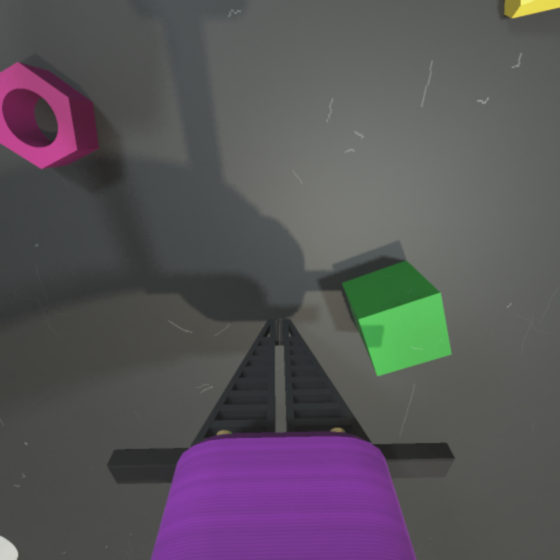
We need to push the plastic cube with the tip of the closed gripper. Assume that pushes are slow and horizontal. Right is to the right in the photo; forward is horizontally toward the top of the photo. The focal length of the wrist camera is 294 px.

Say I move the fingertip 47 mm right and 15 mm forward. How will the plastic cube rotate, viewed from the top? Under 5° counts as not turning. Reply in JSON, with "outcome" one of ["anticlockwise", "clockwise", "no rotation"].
{"outcome": "clockwise"}

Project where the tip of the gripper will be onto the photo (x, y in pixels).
(364, 299)

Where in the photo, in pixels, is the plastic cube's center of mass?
(392, 316)
